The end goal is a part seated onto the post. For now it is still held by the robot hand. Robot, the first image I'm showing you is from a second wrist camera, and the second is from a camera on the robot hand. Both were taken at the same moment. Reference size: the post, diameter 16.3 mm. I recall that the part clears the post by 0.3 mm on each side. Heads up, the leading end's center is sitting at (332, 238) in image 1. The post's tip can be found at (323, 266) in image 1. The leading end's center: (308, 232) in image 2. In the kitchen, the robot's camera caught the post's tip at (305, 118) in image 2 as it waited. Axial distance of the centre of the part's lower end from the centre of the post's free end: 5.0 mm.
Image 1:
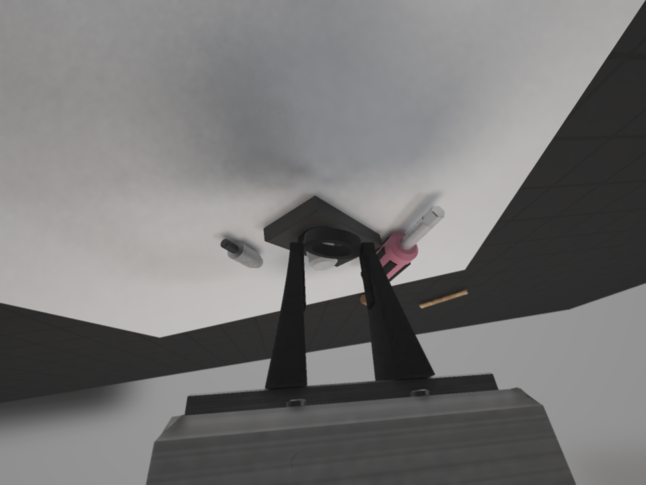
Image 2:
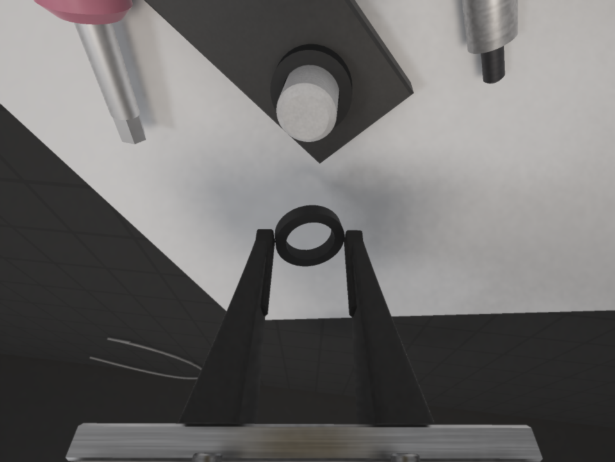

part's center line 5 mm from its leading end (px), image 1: (331, 249)
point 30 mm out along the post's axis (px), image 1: (333, 320)
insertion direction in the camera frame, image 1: [-0.17, -0.87, 0.46]
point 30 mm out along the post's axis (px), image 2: (286, 193)
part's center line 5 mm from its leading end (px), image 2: (310, 241)
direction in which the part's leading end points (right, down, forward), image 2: [-0.17, -0.63, 0.76]
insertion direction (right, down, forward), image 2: [0.10, -0.75, 0.66]
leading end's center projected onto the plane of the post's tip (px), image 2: (309, 222)
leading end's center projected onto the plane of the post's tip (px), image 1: (330, 228)

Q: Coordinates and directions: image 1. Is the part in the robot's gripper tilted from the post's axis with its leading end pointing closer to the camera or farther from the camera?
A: closer

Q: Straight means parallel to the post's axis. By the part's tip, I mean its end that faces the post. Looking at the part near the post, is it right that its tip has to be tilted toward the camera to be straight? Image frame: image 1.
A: No

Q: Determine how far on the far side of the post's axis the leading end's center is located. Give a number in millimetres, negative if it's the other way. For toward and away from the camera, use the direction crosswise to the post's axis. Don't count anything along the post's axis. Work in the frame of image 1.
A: -40

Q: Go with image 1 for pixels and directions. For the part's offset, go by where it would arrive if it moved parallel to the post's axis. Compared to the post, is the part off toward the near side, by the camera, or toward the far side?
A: Toward the near side, 40 mm.

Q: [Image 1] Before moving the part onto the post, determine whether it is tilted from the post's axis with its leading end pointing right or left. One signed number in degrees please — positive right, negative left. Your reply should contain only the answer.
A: +17

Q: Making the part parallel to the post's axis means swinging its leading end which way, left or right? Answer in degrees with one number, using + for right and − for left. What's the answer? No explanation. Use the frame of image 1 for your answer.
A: -17
